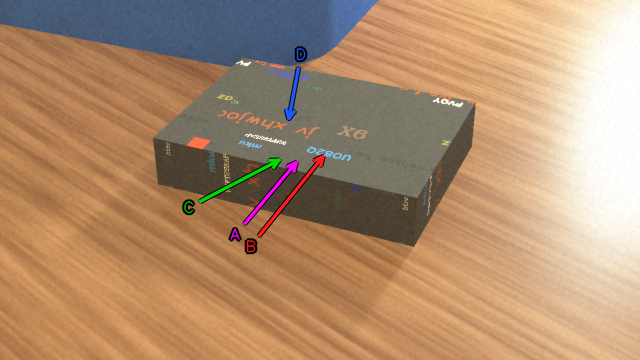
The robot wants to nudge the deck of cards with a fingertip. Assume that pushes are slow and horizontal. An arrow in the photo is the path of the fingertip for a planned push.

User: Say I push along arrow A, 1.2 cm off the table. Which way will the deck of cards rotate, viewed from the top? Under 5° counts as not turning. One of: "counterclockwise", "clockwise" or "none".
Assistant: none
